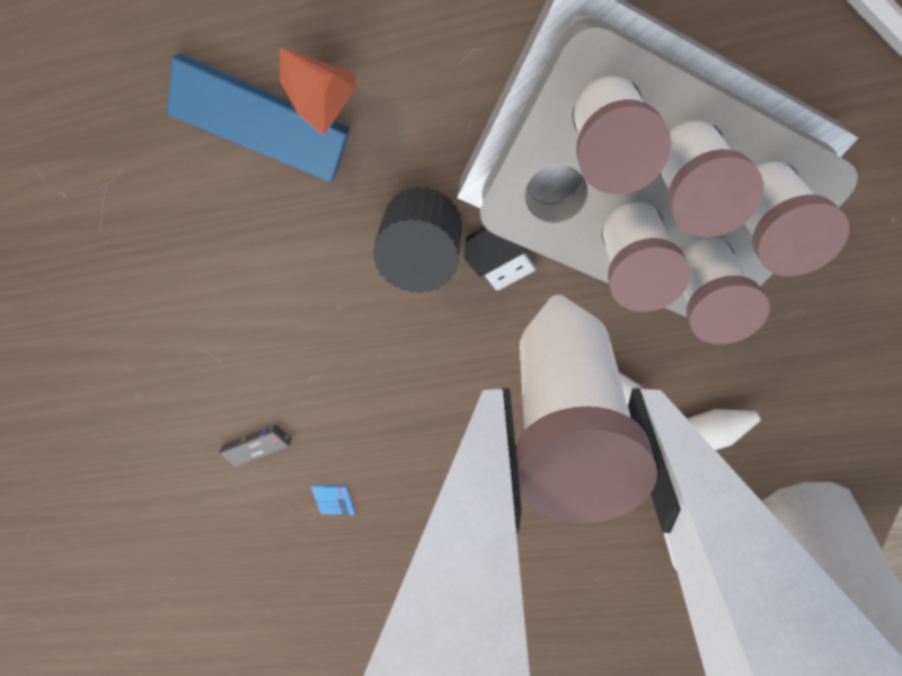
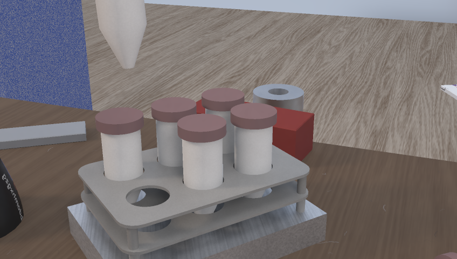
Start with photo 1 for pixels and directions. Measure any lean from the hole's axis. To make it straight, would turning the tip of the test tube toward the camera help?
Yes
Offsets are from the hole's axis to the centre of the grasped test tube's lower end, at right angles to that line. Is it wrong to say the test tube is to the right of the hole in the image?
Yes
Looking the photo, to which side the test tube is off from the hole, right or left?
Left
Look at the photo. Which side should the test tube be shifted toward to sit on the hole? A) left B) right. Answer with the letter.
B
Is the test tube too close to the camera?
Yes.
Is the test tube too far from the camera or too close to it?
Too close to the camera, by 3.2 mm.
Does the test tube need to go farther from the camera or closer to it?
Farther from the camera, by 3.2 mm.
